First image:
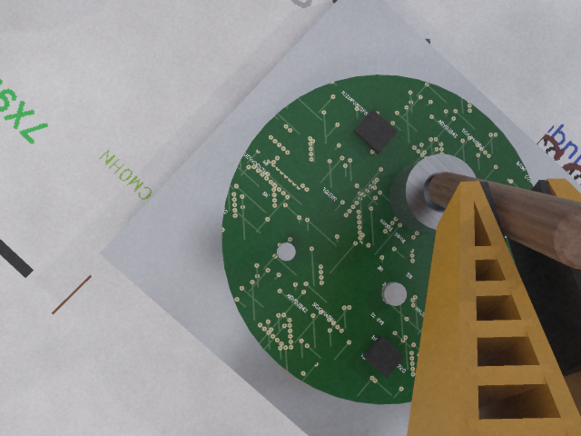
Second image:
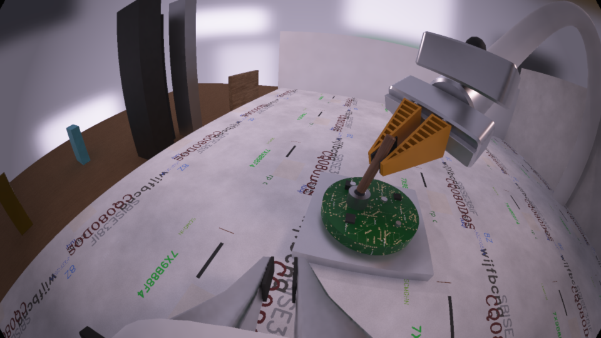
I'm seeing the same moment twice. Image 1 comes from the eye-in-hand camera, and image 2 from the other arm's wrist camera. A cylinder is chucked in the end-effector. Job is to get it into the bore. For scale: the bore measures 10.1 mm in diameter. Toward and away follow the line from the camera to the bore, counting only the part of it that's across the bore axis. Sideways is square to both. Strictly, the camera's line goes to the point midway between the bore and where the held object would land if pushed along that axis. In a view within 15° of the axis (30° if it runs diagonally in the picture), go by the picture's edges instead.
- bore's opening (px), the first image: (442, 192)
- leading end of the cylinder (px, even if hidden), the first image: (444, 188)
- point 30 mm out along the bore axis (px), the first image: (512, 172)
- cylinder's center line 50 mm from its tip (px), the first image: (563, 229)
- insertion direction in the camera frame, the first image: [-0.10, 0.05, 0.99]
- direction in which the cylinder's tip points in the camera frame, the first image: [0.01, -0.20, 0.98]
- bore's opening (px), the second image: (359, 192)
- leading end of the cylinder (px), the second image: (360, 190)
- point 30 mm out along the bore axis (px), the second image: (367, 163)
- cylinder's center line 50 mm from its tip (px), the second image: (388, 142)
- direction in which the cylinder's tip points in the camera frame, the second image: [-0.33, 0.80, 0.50]
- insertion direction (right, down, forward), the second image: [-0.06, 0.84, 0.54]
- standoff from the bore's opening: 2.4 mm
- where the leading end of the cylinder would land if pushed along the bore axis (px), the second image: (359, 192)
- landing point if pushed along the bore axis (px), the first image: (440, 189)

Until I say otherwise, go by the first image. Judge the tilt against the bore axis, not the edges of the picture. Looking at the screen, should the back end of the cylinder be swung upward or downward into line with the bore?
upward

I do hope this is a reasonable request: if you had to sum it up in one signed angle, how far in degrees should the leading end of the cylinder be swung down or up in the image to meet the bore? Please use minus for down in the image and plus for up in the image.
-12°

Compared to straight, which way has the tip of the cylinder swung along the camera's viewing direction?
Away from the camera

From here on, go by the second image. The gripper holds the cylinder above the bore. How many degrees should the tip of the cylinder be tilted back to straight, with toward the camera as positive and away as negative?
-7°

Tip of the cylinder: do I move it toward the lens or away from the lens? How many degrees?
Away from the lens, 7°

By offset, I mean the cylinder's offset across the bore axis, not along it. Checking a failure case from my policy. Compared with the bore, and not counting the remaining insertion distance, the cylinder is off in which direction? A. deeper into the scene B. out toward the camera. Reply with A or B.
B

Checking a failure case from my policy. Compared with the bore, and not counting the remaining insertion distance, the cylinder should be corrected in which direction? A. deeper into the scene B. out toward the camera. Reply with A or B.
A
